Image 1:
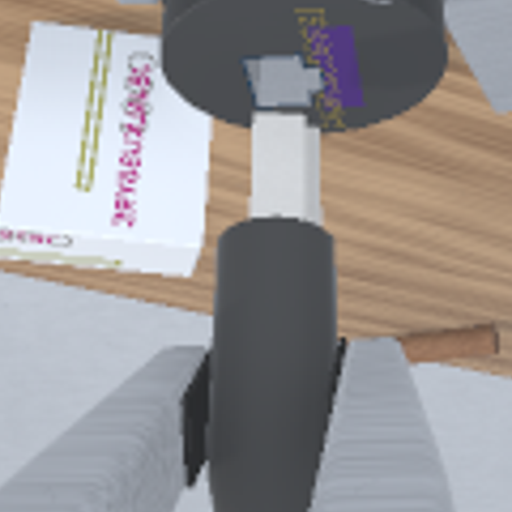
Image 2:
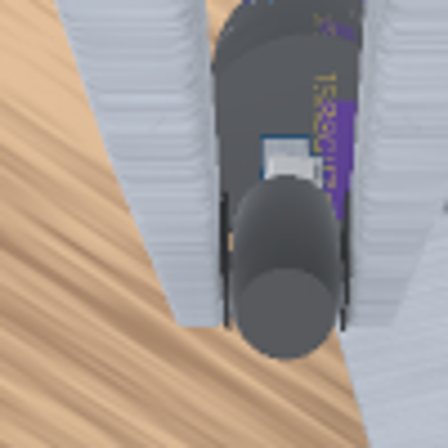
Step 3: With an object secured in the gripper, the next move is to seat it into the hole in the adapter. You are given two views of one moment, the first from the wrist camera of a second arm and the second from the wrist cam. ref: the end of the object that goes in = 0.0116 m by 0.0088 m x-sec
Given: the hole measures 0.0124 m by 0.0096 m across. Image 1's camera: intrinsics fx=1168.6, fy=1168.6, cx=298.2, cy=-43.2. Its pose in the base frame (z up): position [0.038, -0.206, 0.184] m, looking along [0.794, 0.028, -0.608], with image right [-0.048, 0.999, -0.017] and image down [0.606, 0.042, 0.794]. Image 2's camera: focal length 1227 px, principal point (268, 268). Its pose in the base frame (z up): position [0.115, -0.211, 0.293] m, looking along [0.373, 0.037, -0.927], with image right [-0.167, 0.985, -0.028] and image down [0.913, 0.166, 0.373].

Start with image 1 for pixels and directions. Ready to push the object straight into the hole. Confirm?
Not yet. Roll the object 9 deg anticlockwise, as seen from its tail end. Then push it straight in.
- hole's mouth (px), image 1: (278, 82)
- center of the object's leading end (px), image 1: (277, 134)
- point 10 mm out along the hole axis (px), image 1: (277, 147)
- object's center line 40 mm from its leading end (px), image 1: (273, 451)
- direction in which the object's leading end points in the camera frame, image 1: [0.00, -0.79, 0.61]
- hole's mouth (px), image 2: (285, 174)
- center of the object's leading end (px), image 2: (285, 191)
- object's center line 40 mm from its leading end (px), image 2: (285, 289)
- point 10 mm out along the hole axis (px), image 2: (285, 193)
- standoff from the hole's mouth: 8.0 mm
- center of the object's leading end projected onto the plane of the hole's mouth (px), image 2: (285, 175)
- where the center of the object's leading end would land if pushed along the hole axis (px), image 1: (278, 82)
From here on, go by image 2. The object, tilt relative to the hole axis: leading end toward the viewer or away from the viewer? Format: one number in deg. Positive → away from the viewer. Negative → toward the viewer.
0
